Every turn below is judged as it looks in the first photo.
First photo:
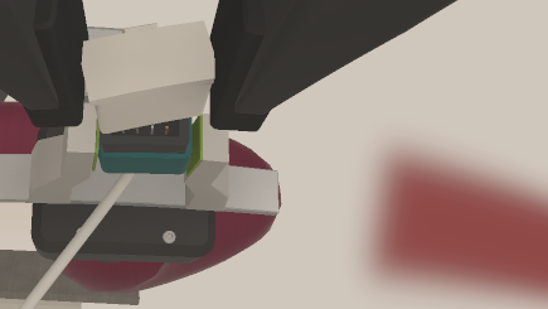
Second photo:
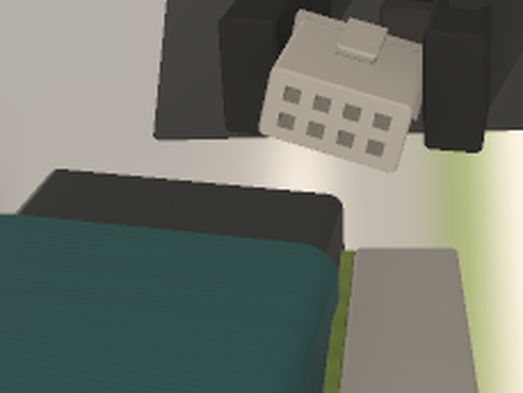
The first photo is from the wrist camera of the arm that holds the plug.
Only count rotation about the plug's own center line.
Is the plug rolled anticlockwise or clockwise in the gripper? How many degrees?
Anticlockwise, 14°
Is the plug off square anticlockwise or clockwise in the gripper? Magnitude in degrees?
Anticlockwise, 14°
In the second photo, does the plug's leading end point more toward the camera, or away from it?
Toward
